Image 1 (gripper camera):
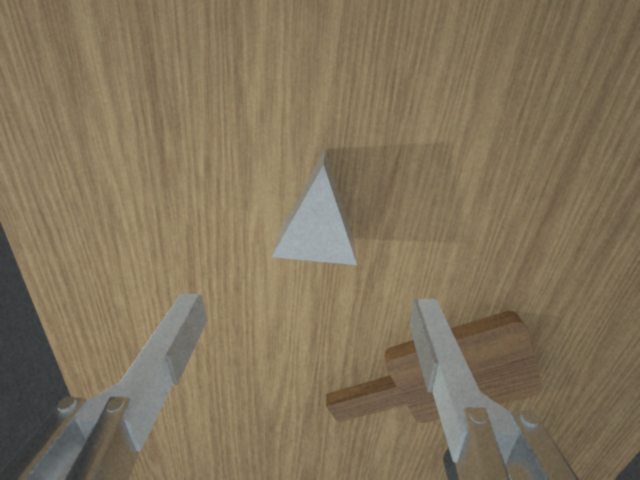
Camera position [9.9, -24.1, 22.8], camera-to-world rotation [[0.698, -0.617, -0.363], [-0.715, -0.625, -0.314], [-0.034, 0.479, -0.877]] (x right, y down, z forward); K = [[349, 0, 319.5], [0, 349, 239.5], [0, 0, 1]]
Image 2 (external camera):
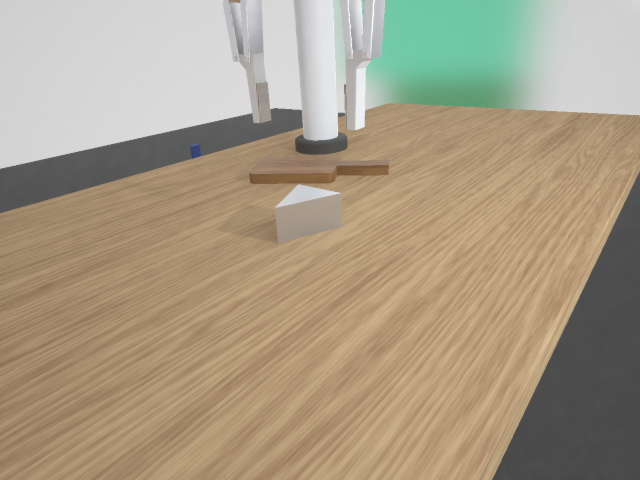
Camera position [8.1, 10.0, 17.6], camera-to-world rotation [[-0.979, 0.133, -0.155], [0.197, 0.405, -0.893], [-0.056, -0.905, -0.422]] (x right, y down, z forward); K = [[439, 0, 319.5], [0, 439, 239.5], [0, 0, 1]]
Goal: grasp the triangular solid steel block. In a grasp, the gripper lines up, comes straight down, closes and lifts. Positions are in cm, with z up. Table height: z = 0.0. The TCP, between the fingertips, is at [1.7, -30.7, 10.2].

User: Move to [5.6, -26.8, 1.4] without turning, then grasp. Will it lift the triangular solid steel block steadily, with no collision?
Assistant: No.

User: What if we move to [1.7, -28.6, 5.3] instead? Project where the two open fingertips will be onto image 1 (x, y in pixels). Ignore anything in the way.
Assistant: [203, 230] and [370, 233]

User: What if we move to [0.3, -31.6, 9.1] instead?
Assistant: [210, 317] and [396, 321]

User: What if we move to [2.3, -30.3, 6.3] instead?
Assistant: [228, 251] and [401, 254]

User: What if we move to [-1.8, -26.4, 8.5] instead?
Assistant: [106, 274] and [294, 278]
